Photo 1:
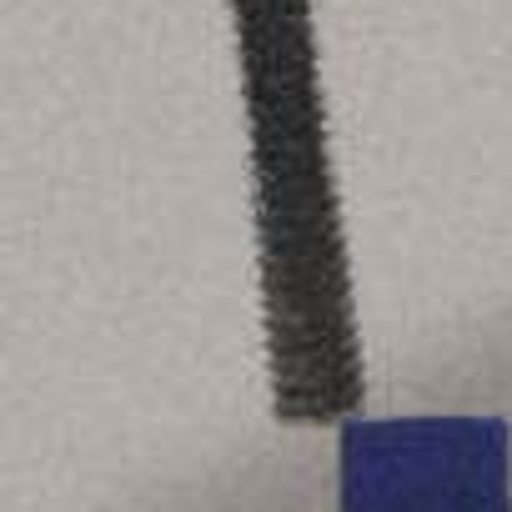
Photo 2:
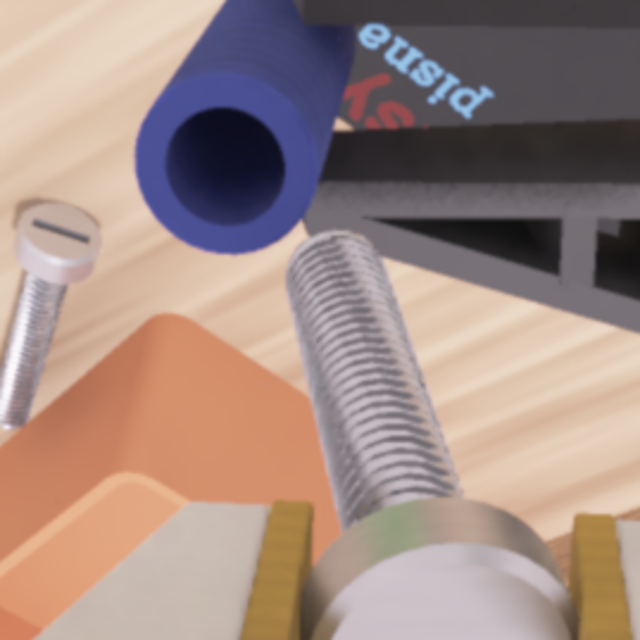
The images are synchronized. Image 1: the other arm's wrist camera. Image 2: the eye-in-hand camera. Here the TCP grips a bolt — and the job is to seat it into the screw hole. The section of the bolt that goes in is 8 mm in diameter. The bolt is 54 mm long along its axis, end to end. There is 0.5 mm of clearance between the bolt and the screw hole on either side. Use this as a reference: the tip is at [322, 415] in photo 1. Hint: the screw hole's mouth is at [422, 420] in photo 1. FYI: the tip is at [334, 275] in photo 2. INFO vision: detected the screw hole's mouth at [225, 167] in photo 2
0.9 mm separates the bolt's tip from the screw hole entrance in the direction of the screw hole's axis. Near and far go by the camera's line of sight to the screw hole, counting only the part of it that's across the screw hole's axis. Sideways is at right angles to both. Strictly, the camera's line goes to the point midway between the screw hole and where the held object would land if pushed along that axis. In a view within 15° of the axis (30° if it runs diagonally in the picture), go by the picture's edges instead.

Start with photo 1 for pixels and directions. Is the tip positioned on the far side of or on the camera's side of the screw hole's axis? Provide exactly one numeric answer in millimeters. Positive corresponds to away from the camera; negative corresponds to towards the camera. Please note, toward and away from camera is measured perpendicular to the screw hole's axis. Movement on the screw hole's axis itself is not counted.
-8.3

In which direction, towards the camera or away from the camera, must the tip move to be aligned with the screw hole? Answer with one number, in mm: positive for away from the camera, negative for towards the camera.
8.3

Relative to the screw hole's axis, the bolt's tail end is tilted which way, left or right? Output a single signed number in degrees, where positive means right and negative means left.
-5.6

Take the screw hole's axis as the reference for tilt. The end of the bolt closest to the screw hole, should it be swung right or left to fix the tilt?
It should be swung left.

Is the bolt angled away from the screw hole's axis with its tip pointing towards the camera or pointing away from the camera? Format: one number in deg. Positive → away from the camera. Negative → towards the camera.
10.4

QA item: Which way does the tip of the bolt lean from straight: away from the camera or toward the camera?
The tip leans 10.4° away from the camera.

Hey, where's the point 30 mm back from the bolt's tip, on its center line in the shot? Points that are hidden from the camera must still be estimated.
[274, 26]

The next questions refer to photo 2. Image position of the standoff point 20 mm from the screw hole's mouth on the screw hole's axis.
[189, 243]

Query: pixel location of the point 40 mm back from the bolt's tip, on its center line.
[410, 540]

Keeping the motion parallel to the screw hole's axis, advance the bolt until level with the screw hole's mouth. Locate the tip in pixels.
[335, 271]

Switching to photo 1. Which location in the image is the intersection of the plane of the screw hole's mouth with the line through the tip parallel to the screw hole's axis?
[322, 427]

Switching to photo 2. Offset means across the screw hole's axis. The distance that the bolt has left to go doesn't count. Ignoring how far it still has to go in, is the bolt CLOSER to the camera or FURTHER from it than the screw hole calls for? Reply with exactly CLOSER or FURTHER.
FURTHER

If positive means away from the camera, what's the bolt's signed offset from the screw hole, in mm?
+4.8 mm
